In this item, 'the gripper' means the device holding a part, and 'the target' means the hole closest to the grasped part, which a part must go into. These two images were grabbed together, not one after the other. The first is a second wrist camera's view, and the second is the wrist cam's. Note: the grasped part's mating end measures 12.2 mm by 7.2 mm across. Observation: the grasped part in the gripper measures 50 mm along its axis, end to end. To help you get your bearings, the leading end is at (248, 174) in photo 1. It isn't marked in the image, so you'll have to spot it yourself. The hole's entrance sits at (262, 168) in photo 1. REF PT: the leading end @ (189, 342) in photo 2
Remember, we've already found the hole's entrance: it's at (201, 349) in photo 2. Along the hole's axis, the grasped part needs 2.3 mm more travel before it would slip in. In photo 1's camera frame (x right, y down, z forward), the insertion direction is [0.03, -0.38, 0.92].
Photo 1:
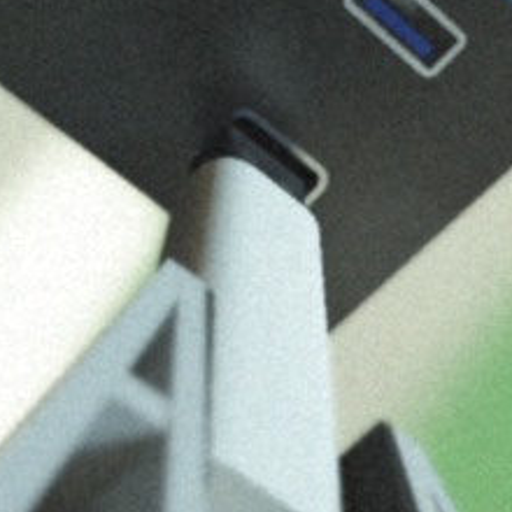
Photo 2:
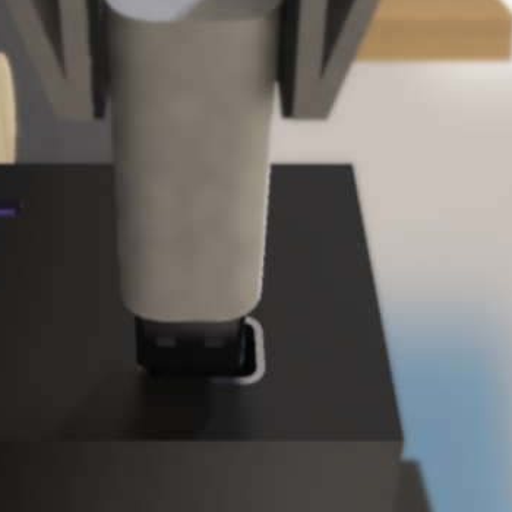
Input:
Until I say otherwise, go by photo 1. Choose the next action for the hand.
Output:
Swing the part's back end 2 degrees towards the camera, pivoting on its leading end. Move the part 2 mm right. Then slide it straight in.
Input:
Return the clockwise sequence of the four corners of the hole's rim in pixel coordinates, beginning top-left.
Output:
(242, 111), (325, 178), (280, 223), (198, 158)
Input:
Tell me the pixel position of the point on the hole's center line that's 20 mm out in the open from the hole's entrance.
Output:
(262, 254)
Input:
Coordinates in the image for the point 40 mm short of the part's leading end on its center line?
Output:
(229, 424)
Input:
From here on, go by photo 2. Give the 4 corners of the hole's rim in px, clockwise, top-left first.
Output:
(147, 322), (254, 322), (257, 377), (145, 377)
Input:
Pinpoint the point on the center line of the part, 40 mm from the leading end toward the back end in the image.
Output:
(192, 75)
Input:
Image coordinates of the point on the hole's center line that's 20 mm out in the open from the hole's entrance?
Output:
(202, 227)
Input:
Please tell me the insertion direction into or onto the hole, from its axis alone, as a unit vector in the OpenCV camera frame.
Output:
[0.00, 0.83, 0.56]
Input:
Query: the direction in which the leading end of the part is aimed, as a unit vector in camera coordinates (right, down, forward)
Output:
[-0.01, 0.81, 0.59]
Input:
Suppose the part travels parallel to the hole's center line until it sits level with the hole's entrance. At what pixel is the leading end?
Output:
(189, 355)
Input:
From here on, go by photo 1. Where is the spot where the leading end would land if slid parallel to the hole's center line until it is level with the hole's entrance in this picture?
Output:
(248, 166)
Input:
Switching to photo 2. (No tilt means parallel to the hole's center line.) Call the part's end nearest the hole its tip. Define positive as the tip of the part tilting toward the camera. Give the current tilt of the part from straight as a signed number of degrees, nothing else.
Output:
-2
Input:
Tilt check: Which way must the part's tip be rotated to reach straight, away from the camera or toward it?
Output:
The tip must be rotated 2° toward the camera.
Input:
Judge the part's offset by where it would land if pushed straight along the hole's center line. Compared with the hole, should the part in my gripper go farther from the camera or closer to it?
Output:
It should go farther from the camera.
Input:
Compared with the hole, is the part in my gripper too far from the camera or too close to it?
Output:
It's too close to the camera.
